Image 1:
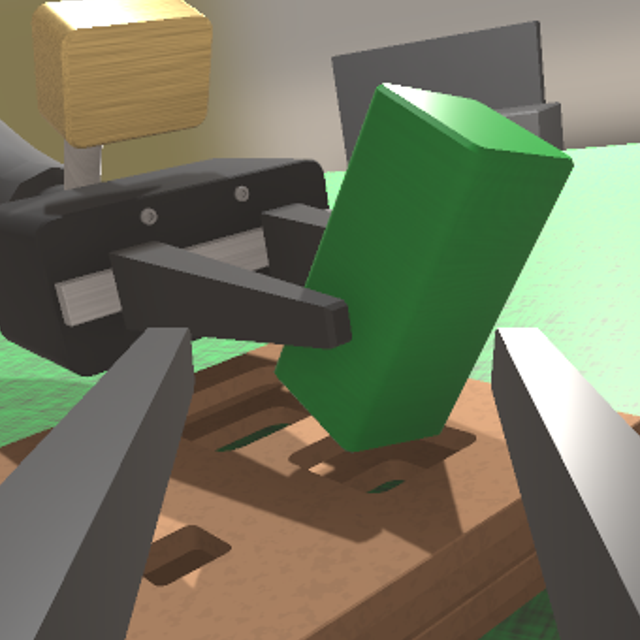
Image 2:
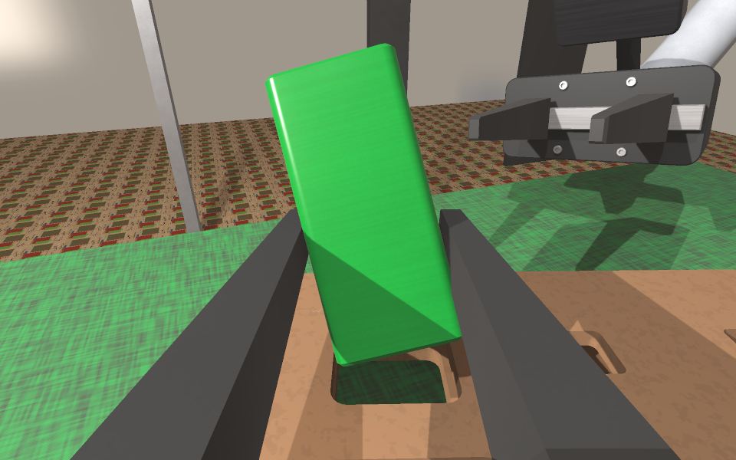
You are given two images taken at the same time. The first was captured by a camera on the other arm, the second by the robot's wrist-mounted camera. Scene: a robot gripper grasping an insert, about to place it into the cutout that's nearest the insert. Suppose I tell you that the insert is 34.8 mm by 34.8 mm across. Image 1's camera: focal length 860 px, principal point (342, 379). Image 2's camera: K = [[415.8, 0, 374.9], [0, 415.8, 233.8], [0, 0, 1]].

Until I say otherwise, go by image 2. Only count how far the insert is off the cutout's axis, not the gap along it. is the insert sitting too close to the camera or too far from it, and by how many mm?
too close to the camera, 5 mm

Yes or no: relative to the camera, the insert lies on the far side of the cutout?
No

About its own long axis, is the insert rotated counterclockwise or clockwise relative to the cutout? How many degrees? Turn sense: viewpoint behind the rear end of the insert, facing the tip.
Clockwise, 1 degree

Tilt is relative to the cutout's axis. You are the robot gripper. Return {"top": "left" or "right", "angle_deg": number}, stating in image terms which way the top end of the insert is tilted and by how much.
{"top": "left", "angle_deg": 16}

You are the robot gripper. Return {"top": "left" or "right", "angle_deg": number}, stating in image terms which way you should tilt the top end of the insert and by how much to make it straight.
{"top": "right", "angle_deg": 16}

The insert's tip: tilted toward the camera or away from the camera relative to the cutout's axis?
Toward

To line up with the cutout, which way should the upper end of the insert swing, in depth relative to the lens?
Toward the lens

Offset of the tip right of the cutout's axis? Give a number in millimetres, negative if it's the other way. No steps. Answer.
2
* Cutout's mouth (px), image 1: (381, 448)
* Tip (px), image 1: (356, 404)
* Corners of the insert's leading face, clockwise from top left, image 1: (274, 374), (365, 363), (438, 434), (346, 453)
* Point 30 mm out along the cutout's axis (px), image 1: (364, 339)
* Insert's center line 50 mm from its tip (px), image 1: (430, 233)
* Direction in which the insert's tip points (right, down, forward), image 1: [-0.33, 0.81, 0.49]
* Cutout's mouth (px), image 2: (393, 354)
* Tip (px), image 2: (401, 335)
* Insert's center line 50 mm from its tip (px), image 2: (359, 171)
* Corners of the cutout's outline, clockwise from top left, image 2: (336, 316), (442, 314), (465, 402), (329, 405)
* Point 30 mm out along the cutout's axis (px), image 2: (395, 276)
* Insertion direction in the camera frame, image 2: [0.00, 0.88, 0.48]
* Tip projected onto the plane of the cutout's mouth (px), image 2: (400, 365)
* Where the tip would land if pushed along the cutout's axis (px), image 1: (363, 446)

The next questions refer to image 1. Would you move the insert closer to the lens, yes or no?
Yes

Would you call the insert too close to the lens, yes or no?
No
